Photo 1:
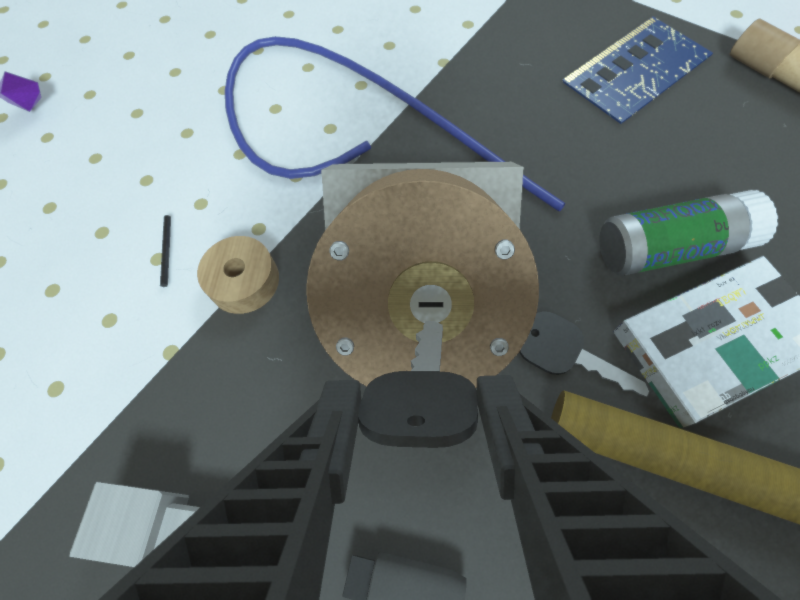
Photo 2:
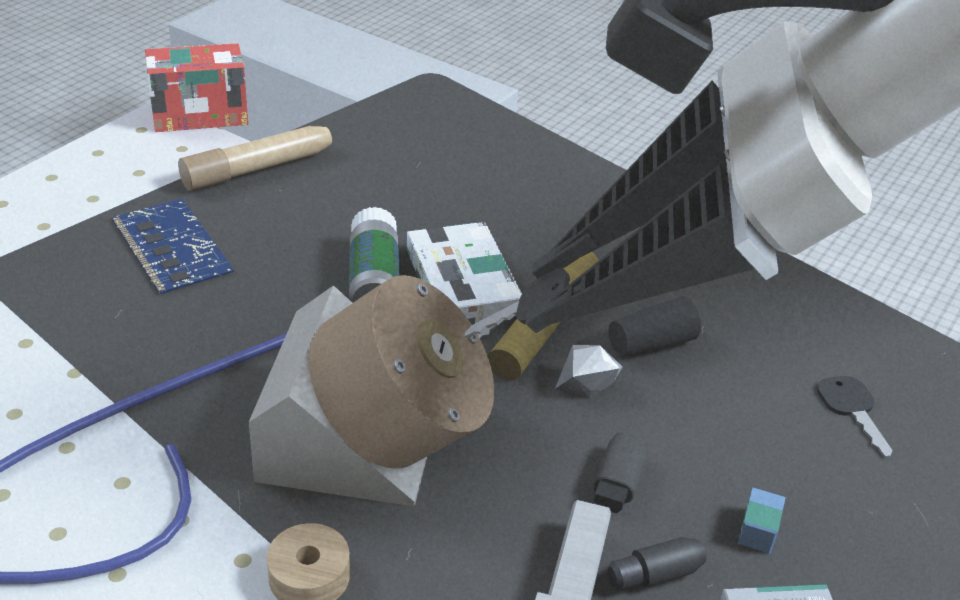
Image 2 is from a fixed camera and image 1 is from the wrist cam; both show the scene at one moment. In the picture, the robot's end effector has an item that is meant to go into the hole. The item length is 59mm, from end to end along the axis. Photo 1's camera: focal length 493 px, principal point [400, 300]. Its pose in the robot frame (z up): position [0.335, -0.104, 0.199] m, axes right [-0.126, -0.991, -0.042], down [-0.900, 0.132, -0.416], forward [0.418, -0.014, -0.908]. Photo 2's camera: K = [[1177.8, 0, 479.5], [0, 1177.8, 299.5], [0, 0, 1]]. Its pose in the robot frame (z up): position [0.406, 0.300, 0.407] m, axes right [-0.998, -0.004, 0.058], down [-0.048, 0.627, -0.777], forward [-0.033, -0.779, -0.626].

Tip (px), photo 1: [429, 323]
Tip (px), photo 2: [466, 335]
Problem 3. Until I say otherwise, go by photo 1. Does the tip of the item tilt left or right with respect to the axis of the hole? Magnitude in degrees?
Right, 4 deg
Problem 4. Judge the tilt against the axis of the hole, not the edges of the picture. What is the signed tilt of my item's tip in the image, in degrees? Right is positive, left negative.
4°
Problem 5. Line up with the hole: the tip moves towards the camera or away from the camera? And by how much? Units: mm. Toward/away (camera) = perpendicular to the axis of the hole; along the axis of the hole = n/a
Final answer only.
Towards, 1 mm
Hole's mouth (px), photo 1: [430, 304]
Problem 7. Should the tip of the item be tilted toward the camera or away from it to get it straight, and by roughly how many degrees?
Away from the camera, 2°
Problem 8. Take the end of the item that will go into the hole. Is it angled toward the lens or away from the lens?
Toward the lens
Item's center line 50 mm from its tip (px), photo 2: [549, 292]
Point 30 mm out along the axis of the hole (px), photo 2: [489, 318]
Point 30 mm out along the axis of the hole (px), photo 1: [432, 340]
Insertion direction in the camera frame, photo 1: [0.04, -0.34, 0.94]
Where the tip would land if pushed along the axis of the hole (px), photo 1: [429, 307]
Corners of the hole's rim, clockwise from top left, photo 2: [442, 339], [445, 342], [441, 354], [439, 351]
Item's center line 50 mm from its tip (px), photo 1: [417, 415]
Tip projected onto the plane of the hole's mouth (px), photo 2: [443, 349]
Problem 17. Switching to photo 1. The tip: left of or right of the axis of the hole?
Left
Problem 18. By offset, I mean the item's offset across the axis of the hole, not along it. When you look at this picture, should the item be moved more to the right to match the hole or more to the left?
right
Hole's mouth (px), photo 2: [442, 347]
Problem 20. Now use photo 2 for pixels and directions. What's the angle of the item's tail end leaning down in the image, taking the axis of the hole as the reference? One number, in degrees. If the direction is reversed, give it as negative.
4
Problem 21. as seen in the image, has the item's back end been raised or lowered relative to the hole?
it's been lowered.
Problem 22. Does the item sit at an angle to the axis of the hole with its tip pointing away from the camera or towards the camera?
Away
